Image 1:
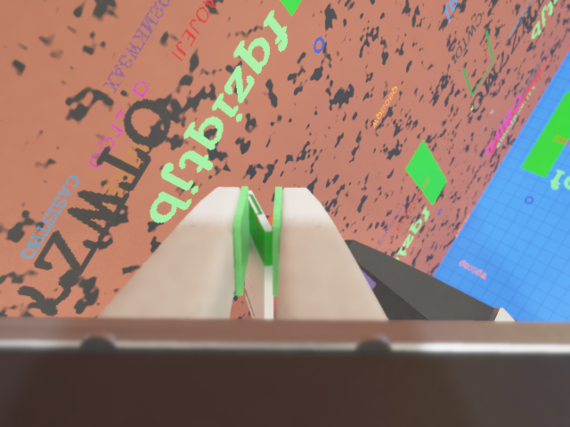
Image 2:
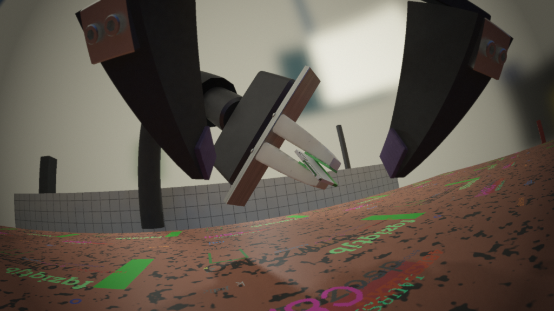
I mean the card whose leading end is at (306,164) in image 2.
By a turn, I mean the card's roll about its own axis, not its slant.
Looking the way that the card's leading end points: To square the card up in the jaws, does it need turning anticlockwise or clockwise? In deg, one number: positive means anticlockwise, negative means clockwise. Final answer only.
-15
